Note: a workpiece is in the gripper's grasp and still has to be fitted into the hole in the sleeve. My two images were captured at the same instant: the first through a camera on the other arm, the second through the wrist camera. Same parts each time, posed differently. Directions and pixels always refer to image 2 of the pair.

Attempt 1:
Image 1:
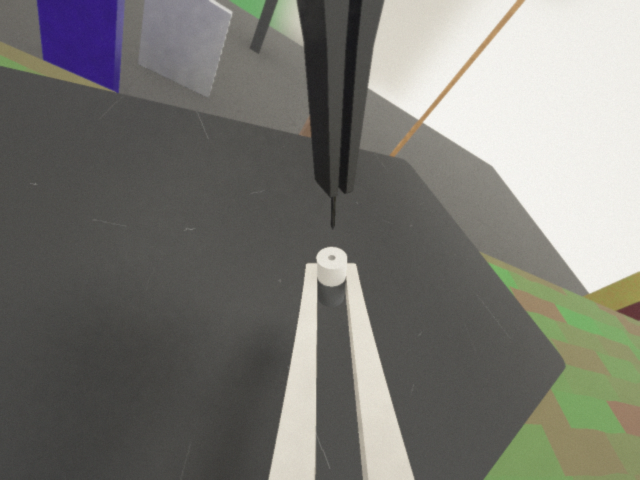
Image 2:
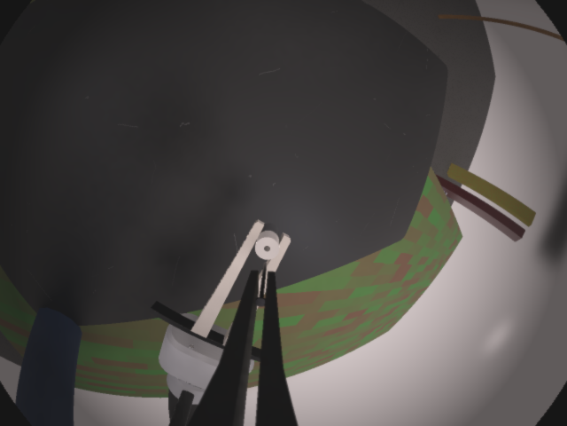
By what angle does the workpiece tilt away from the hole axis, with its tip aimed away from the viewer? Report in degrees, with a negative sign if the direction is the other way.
0
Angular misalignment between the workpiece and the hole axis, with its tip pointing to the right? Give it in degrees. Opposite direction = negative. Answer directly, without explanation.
0
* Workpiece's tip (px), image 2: [265, 261]
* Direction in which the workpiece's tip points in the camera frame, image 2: [-0.02, -0.23, 0.97]

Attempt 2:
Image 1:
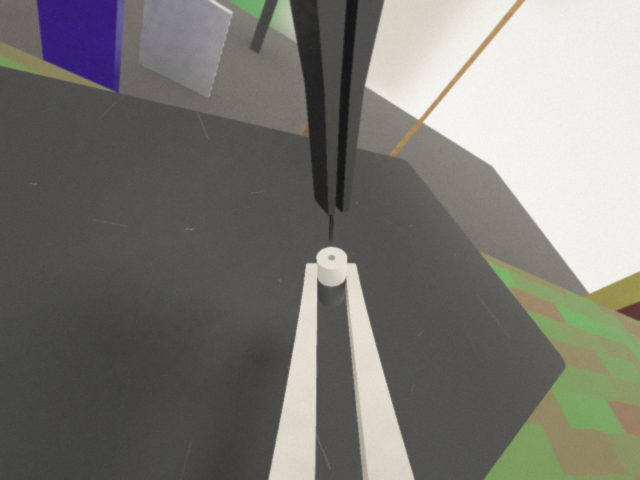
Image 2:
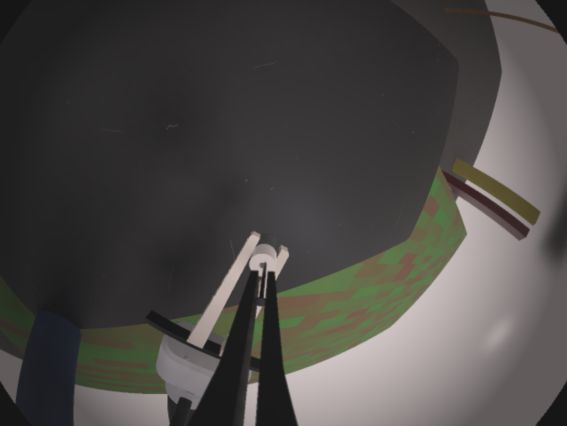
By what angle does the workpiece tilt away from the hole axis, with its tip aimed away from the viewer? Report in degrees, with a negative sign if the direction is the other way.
2
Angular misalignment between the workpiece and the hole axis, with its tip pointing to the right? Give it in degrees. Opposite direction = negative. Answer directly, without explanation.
-1
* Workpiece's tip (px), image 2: [265, 261]
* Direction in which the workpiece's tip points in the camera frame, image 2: [-0.03, -0.23, 0.97]

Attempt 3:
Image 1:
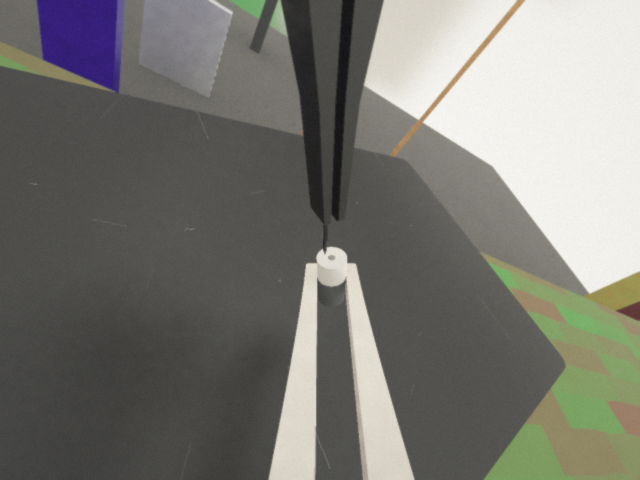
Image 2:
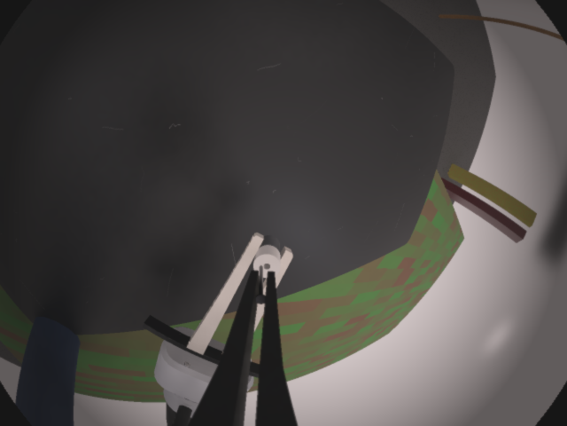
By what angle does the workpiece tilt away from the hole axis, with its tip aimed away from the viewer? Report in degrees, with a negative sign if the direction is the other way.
6
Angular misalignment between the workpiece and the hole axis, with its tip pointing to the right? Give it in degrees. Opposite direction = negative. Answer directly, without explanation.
-3
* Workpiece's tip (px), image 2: [261, 265]
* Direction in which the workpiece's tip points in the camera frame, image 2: [-0.10, -0.13, 0.99]

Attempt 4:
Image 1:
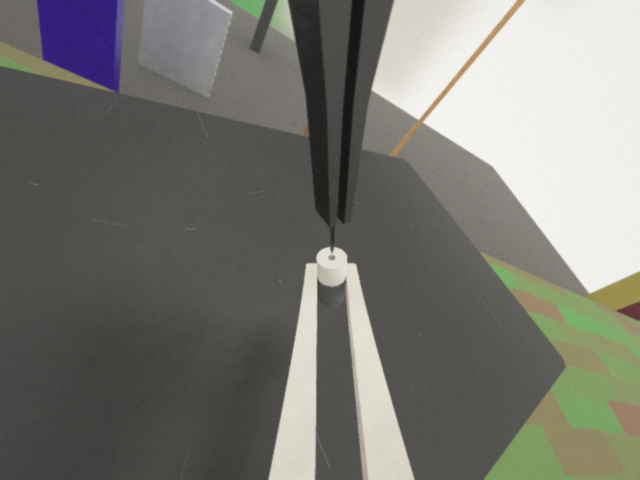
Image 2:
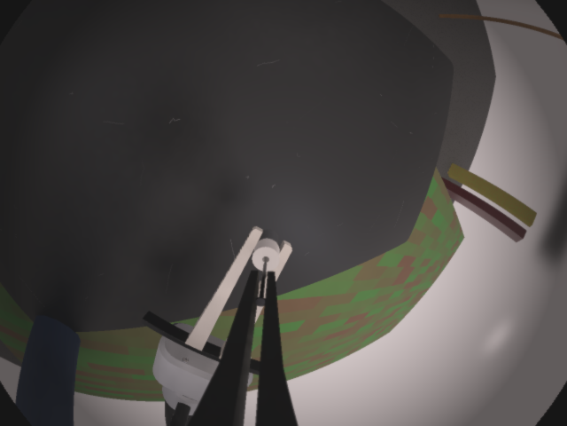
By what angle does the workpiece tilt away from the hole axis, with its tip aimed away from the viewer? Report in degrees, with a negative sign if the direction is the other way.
0
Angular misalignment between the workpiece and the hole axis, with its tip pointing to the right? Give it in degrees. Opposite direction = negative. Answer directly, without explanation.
0
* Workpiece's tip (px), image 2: [265, 261]
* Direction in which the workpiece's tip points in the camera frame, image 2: [-0.03, -0.23, 0.97]

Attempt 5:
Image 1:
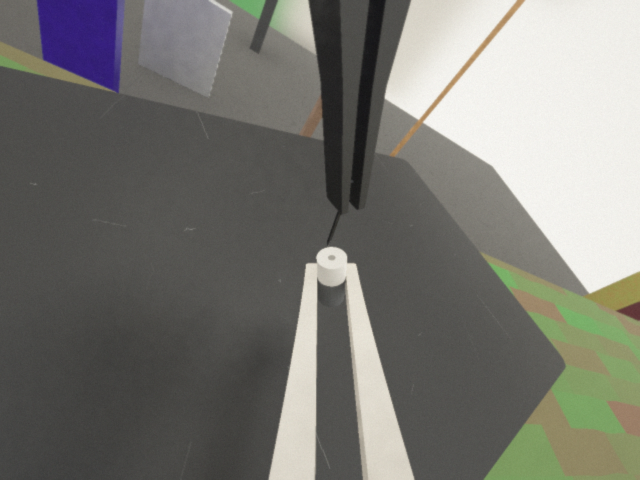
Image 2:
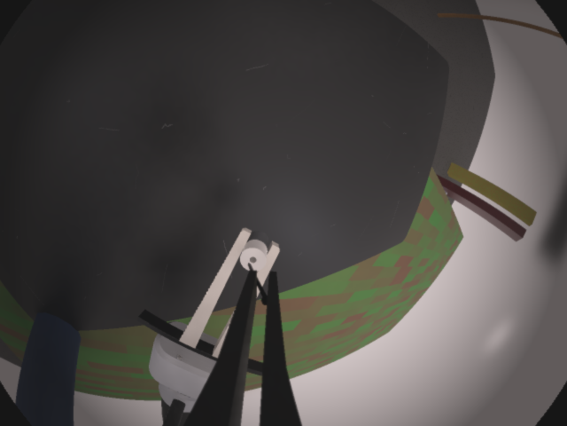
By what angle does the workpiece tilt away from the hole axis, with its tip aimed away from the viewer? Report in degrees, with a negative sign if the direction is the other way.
6
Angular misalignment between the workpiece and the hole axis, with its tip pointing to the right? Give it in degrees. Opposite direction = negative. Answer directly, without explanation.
-18
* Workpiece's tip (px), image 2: [248, 262]
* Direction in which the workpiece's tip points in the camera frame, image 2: [-0.35, -0.21, 0.91]

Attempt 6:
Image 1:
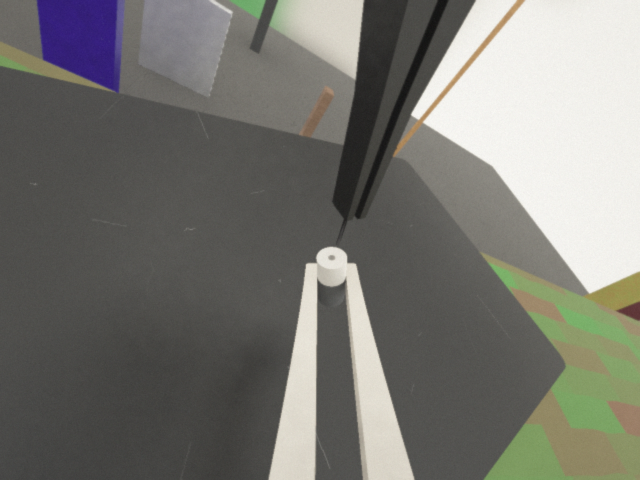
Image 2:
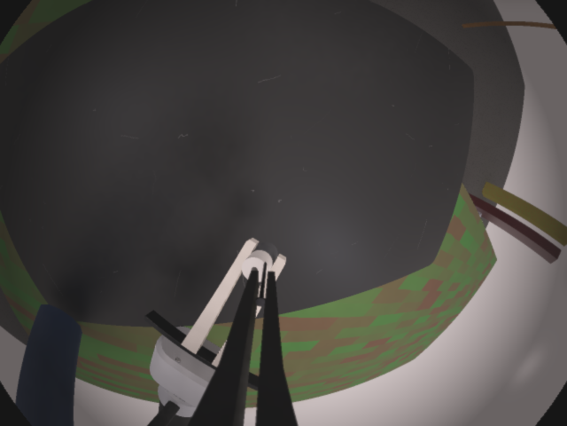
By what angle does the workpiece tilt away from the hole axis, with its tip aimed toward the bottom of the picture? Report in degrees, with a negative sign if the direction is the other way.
-6
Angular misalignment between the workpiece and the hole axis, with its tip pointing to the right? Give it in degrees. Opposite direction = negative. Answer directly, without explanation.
-10
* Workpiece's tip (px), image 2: [265, 261]
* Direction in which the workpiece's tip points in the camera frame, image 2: [-0.03, -0.23, 0.97]
